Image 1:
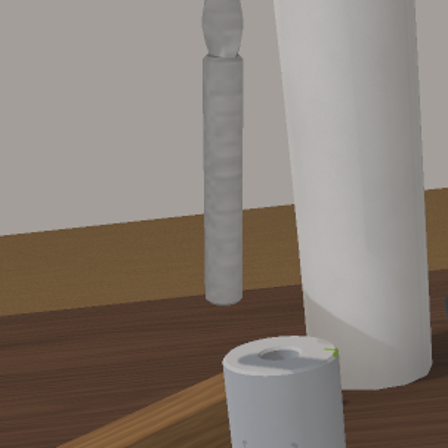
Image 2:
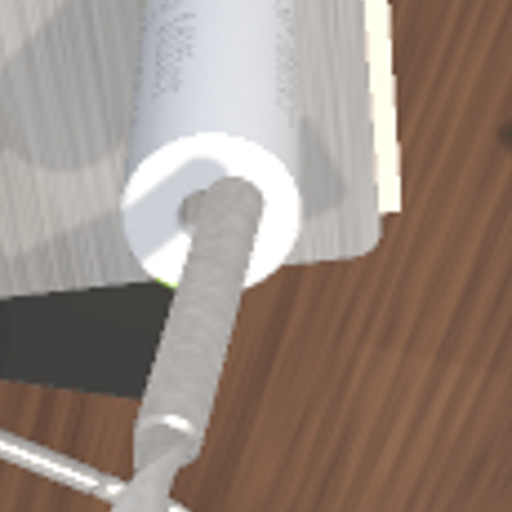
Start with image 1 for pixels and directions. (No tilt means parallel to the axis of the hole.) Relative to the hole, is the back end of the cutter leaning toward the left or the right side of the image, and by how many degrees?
Toward the right side, 6 degrees

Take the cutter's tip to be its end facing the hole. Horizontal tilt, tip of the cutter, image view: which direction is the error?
Left

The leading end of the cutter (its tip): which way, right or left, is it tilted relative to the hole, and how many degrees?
Left, 6°

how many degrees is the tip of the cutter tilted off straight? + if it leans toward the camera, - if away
-7°

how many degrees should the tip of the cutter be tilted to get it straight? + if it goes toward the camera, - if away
+7°

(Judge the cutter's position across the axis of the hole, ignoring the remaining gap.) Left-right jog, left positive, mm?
-6.3 mm
